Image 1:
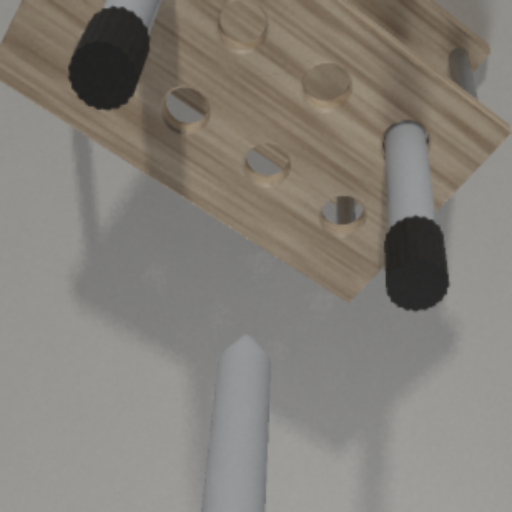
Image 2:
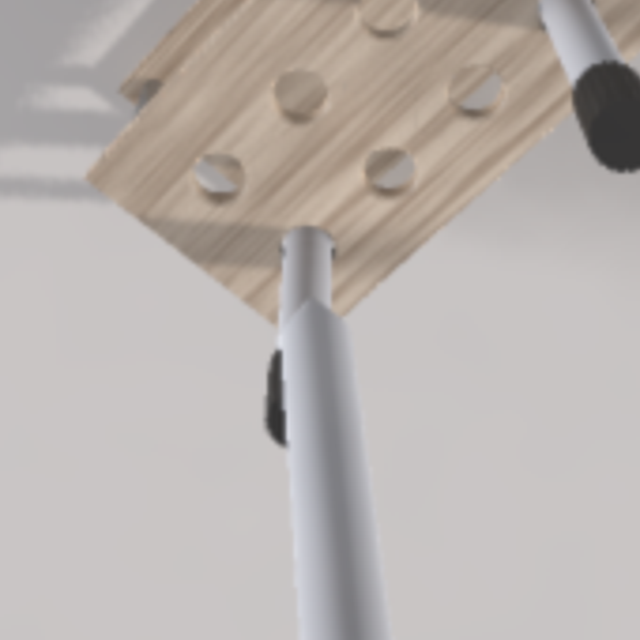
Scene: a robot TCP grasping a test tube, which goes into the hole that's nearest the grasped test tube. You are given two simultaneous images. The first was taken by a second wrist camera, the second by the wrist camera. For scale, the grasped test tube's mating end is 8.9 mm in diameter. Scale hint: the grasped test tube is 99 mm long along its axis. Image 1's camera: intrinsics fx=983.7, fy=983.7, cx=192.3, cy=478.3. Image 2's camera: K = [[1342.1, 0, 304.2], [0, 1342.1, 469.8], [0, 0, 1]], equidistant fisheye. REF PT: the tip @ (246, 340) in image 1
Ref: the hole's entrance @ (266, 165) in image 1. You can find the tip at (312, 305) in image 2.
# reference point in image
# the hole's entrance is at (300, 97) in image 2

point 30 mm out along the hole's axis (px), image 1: (257, 235)
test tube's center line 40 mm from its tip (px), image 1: (234, 492)
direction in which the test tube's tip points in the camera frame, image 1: [0.08, -0.65, 0.76]
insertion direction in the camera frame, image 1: [0.11, -0.70, 0.70]
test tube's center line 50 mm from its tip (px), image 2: (339, 575)
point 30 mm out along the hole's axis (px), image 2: (295, 168)
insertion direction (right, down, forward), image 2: [0.02, -0.61, 0.79]
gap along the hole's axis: 70 mm
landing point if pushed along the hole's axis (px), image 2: (319, 103)
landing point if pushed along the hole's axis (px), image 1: (269, 150)
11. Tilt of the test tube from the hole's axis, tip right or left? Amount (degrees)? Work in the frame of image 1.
left, 1°
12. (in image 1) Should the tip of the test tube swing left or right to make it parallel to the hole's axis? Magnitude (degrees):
right, 1°
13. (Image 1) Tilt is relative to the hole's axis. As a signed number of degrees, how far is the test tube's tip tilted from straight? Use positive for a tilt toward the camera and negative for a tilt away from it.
-4°
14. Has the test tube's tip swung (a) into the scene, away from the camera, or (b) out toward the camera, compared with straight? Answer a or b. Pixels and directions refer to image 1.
a
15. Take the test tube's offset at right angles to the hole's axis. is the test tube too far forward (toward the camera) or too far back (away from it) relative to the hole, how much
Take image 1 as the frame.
too far forward, 3 mm
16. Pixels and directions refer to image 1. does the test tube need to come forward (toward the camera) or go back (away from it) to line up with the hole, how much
back, 3 mm
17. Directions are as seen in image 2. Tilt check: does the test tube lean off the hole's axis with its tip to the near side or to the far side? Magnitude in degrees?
near side, 2°
